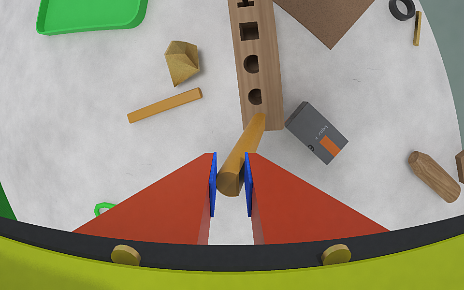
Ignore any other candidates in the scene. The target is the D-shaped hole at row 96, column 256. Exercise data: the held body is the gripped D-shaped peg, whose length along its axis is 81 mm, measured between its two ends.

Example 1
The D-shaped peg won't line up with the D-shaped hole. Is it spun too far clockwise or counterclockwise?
It's spun 7° too far clockwise.
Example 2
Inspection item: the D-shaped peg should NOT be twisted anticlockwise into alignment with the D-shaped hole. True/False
False
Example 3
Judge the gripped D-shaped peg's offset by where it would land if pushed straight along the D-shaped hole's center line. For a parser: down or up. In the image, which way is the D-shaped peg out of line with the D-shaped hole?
down
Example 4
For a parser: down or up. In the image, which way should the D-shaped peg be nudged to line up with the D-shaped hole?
up
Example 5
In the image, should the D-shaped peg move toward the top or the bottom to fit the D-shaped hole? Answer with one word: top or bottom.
top
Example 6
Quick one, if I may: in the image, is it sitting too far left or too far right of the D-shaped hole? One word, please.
right
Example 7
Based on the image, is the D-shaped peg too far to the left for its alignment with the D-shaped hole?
No
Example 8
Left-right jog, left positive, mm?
3.2 mm
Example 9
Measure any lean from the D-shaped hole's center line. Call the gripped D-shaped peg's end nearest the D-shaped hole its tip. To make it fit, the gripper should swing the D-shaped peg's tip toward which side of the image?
Left
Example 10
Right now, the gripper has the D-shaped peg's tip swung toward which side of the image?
Right
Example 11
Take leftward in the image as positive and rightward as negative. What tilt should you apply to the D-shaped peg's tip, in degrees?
7°
